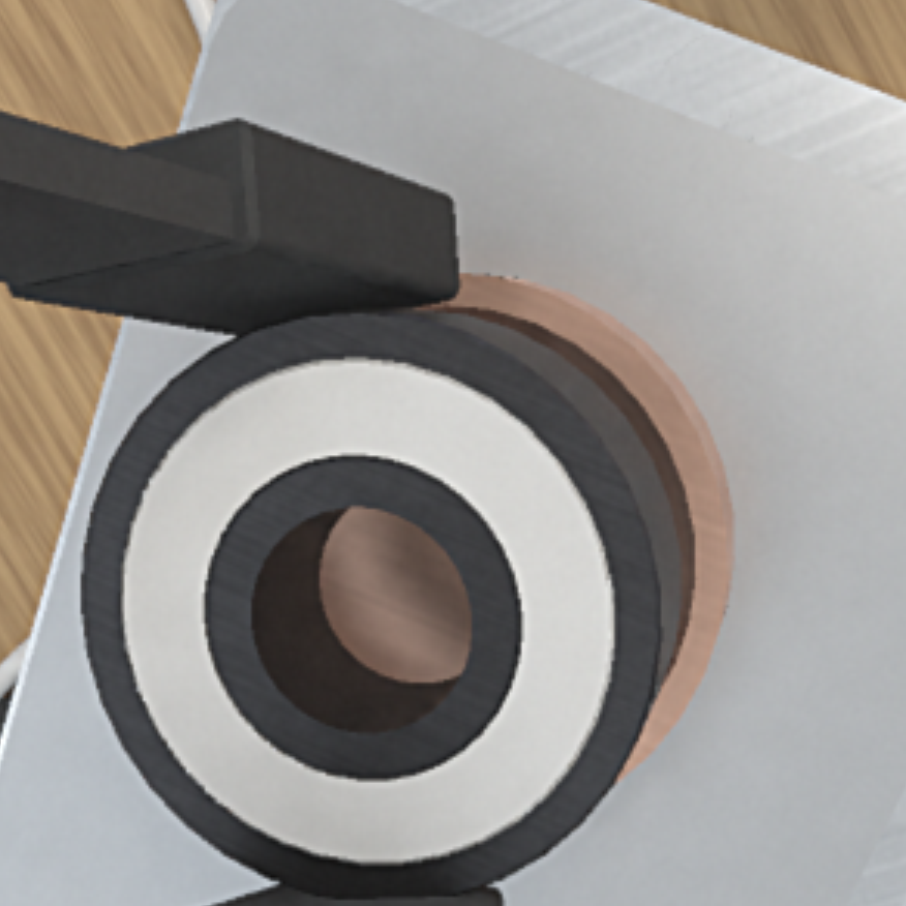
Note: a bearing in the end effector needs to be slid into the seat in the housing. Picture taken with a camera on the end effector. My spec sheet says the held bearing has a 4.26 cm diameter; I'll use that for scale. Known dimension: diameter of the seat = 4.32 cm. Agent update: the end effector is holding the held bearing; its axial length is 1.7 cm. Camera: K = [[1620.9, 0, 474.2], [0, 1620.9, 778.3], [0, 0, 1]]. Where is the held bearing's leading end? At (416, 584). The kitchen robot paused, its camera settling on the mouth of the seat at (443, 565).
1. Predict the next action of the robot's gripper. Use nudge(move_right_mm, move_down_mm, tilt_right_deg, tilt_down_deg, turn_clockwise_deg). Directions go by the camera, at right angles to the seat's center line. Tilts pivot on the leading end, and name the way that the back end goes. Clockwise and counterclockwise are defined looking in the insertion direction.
nudge(0.1, -0.1, 0, 0, 0)
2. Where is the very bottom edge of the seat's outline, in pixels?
(445, 804)
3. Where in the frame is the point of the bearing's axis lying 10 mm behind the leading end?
(384, 605)
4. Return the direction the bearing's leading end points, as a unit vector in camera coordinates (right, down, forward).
[0.20, -0.27, 0.94]
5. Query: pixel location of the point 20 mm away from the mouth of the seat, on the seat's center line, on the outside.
(386, 604)
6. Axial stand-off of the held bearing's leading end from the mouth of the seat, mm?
10 mm
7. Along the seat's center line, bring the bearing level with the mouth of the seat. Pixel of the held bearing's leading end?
(442, 566)
